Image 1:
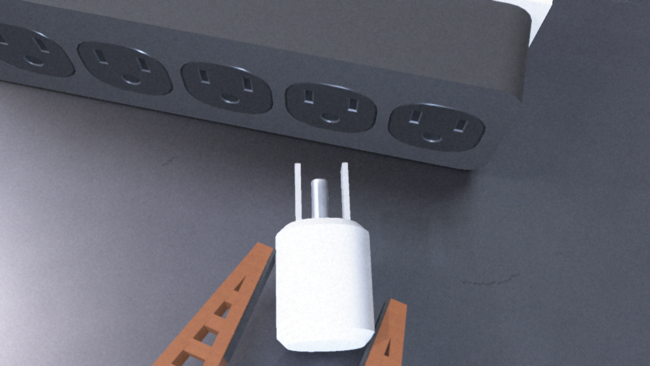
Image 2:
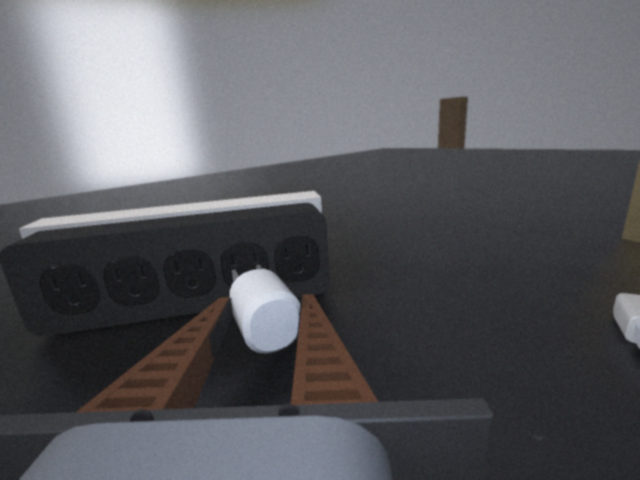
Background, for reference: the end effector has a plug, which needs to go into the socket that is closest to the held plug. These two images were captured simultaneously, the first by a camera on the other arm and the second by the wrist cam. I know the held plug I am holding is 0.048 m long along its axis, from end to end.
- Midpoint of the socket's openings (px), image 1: [330, 109]
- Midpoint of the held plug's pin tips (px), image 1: [320, 172]
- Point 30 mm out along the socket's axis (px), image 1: [308, 205]
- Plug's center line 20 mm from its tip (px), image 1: [322, 242]
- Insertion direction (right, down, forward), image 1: [0.20, -0.92, 0.34]
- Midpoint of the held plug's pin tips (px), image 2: [247, 281]
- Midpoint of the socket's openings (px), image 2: [245, 266]
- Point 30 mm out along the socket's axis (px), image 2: [245, 289]
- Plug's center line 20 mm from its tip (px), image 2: [257, 297]
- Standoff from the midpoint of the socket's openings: 19.6 mm
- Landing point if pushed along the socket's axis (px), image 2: [247, 267]
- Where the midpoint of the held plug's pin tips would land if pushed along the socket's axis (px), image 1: [333, 110]
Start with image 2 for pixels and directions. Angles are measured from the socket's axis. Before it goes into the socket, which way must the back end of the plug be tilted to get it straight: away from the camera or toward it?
The back end must be tilted 2° away from the camera.
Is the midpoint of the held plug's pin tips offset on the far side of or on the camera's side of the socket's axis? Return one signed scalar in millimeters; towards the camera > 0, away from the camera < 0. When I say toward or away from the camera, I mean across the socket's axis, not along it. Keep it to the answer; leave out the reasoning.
-0.6
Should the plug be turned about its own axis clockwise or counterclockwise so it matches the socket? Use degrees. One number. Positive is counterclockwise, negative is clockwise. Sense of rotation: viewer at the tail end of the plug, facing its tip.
1
